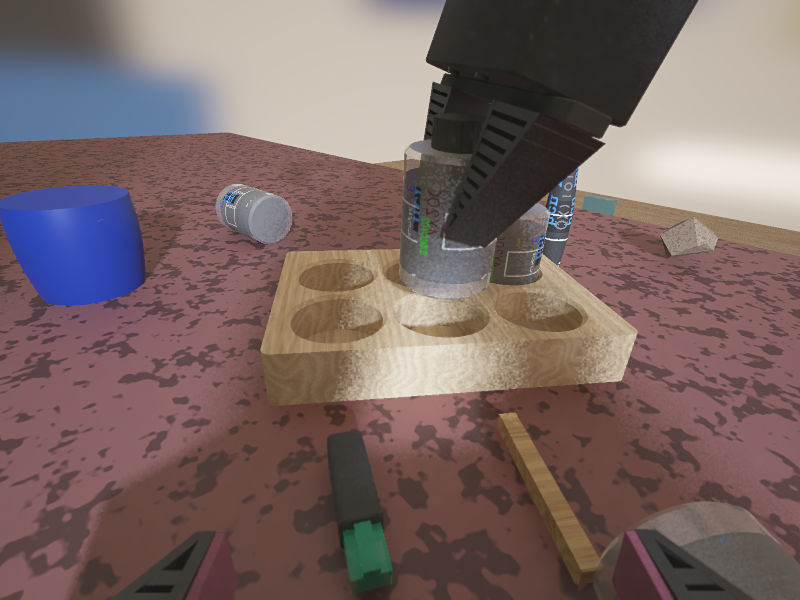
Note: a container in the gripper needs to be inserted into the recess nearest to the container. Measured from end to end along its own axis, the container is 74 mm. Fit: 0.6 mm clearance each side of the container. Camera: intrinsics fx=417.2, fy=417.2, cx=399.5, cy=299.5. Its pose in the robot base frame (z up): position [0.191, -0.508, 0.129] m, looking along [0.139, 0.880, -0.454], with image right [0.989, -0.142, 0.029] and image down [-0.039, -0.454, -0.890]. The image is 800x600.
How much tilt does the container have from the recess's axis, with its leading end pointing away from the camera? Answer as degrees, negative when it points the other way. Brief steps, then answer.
If it were straight, the container would be seen about 66° from end-on
It's seen about 62° from end-on
Its upper end leans 66 - 62 = 4° nearer to the camera, so its leading end points further from the camera
Answer: 4

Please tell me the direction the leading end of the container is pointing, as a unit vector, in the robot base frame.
[0.00, 0.07, -1.00]

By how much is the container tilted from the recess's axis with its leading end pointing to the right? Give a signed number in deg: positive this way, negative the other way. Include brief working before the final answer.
Leading end at (443, 279)
50 mm back along its center line: (454, 176)
If it were straight, that would be at (452, 174)
The difference has a component of 2.3 px to the right
At about 2.32 px/mm, that's 2.3 / 2.32 = 1.0 mm
Its upper end leans asin(1.0 / 50) = 1° that way, so its leading end points to the left
Answer: -1

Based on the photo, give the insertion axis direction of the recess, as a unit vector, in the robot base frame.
[0.00, 0.00, -1.00]

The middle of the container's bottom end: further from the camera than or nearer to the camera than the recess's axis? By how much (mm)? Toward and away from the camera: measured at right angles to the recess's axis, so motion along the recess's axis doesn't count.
0.5 mm further
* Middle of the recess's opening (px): (441, 311)
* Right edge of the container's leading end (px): (484, 283)
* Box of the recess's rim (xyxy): [396, 292, 485, 335]
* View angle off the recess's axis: 62°

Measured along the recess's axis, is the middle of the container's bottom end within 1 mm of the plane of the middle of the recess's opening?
No
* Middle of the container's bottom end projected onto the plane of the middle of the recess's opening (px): (440, 311)
